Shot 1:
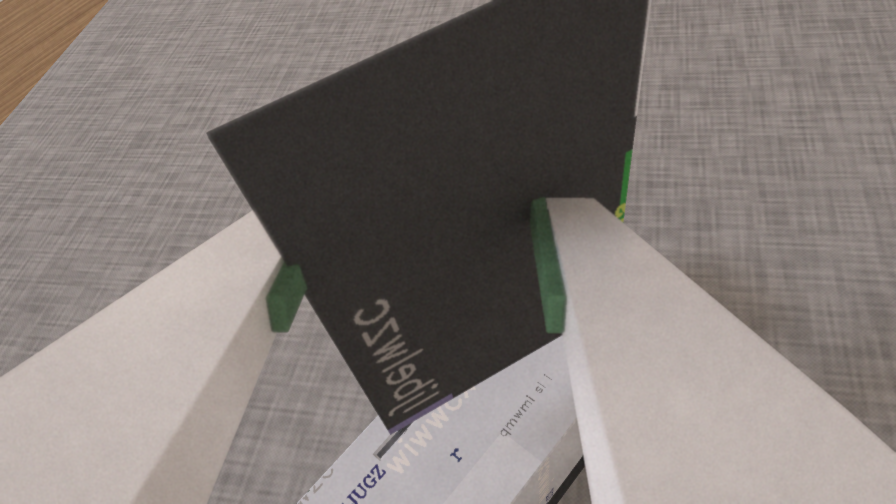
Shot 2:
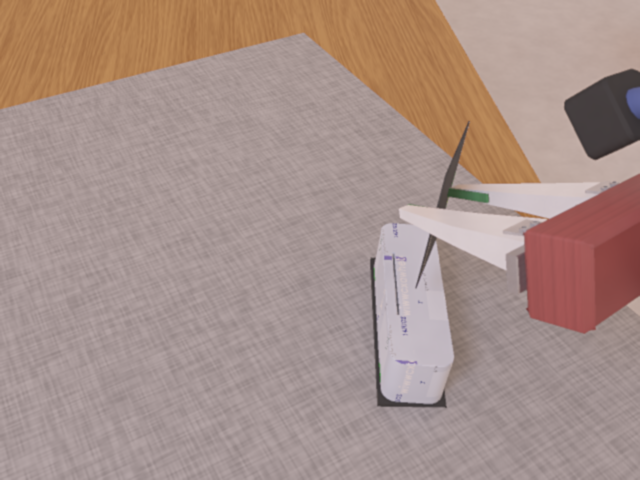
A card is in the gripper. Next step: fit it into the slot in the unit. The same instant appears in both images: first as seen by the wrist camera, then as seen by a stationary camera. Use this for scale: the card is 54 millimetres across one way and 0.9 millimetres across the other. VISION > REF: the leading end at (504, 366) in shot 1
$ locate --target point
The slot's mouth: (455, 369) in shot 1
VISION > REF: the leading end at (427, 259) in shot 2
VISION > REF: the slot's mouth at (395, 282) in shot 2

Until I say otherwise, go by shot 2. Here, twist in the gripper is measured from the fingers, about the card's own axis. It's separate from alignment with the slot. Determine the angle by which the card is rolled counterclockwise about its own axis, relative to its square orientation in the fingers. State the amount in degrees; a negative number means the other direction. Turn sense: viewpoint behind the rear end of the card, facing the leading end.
30
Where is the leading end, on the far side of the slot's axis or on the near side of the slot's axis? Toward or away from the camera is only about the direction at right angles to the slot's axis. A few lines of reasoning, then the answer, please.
Shot 2: leading end at (427, 259), slot at (395, 282)
Shot 1: leading end at (504, 366), slot at (455, 369)
Let g be the gap along the axis, d the offset away from shot 2's camera, and s the offset to the right in shot 2
s ≈ 15.7 mm
In shot 2 it looks 18.0 mm out along the axis: 0.71 g + 0.7 d - 0.02 s = 18.0
In shot 1 it looks 10.0 mm across the axis (right is positive): 0.92 d + 0.38 s = 10.0
Solving: g = 21.5 mm, d = 4.4 mm
Answer: far side
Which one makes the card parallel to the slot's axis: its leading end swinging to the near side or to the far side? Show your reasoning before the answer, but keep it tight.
If it were straight, the card would be seen about 48° from end-on
It's seen about 46° from end-on
Its rear end leans 48 - 46 = 2° to the near side, so its leading end points to the far side
Answer: near side
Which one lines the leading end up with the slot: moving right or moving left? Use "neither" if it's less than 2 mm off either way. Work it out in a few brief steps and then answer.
Leading end at (427, 259), slot at (395, 282)
Gap along the axis ≈ 21.3 mm
Pushed straight in, it lands at (421, 283)
Its miss has a component of 24.9 px right
Scale that way ≈ 1.59 px/mm
Offset = 24.9 / 1.59 = 15.7 mm
Answer: left
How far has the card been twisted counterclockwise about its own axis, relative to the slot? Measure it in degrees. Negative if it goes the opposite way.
-20
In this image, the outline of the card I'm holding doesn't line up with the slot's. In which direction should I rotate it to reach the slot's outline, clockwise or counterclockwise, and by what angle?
Counterclockwise, 20°.
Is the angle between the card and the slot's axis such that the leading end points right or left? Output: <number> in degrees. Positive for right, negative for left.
0
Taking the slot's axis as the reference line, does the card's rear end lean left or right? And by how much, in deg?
0°
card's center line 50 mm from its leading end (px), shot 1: (481, 225)
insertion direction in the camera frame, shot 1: [0.11, 0.58, 0.81]
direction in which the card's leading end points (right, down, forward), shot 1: [0.13, 0.56, 0.82]
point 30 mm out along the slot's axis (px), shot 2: (403, 247)
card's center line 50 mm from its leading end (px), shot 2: (444, 197)
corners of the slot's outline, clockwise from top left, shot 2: (392, 253), (394, 253), (399, 313), (397, 313)
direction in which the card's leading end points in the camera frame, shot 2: [-0.09, 0.72, 0.69]
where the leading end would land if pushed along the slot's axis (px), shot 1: (509, 407)
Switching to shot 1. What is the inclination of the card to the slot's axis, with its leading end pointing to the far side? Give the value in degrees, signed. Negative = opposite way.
1
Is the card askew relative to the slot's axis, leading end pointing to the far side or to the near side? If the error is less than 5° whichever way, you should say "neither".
neither
